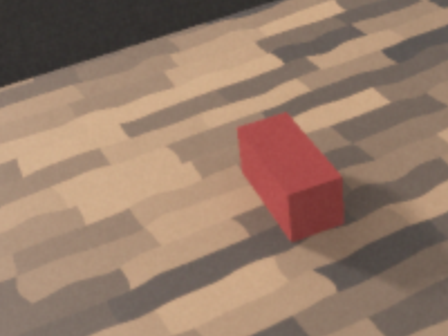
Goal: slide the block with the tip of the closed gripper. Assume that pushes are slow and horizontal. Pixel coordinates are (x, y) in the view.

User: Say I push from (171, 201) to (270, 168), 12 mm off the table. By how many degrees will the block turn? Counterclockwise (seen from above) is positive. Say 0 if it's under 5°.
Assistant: -18
